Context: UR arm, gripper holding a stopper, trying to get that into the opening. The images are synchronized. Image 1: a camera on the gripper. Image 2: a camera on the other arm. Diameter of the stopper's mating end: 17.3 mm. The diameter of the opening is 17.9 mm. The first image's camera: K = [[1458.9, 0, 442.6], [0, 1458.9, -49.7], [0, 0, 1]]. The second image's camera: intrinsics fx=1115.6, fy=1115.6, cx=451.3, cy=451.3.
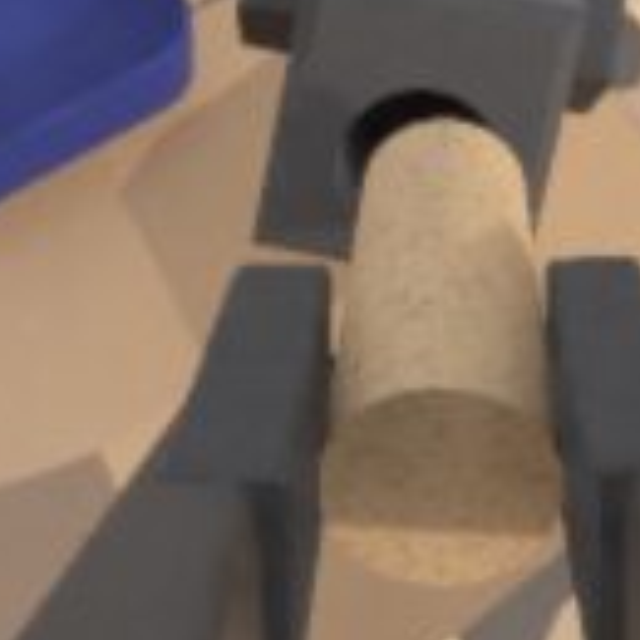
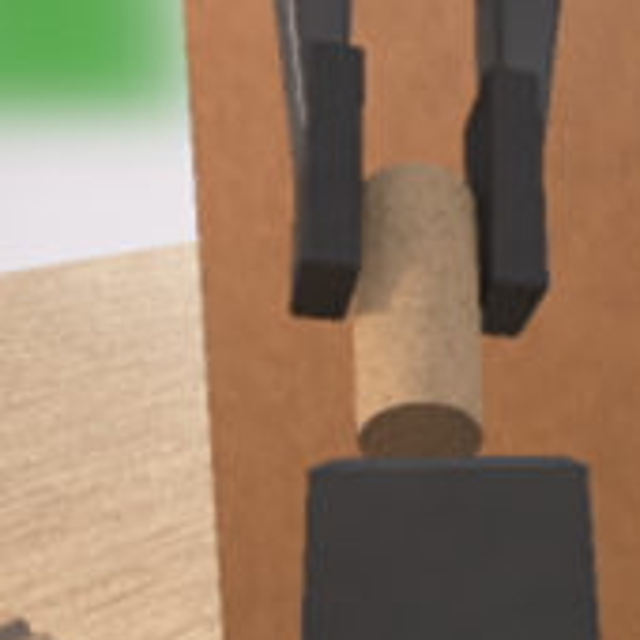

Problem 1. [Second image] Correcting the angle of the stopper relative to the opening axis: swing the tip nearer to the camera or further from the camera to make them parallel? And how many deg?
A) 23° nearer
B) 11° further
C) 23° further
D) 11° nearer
B

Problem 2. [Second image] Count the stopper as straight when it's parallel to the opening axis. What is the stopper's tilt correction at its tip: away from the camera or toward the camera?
The tip needs 11° away from the camera.

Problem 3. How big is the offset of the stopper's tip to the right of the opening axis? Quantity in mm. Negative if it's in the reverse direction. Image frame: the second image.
-2.3

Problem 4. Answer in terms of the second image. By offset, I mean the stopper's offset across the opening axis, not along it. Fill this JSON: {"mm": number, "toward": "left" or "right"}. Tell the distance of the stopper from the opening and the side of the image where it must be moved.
{"mm": 2.3, "toward": "right"}

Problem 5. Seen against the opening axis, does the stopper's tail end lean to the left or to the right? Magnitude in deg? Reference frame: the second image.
1° left
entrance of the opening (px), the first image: [419, 169]
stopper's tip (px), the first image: [444, 191]
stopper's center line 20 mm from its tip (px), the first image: [442, 311]
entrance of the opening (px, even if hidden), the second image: [439, 513]
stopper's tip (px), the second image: [420, 440]
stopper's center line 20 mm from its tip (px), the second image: [416, 321]
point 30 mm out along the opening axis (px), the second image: [437, 305]
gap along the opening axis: 9.4 mm
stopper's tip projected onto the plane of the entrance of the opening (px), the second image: [421, 510]
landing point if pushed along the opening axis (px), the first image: [443, 161]

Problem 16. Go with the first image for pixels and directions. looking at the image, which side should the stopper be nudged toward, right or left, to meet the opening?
left

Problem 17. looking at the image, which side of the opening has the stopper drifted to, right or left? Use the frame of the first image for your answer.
right
